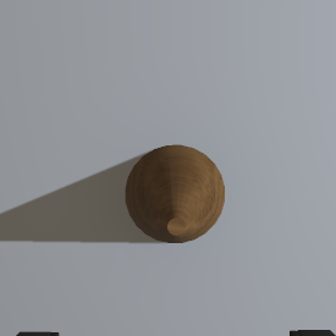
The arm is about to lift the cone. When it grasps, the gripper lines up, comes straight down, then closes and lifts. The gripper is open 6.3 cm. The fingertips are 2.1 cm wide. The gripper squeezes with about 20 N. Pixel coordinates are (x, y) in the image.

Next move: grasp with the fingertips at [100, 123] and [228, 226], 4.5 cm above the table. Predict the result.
It's held firmly, and lifts cleanly.
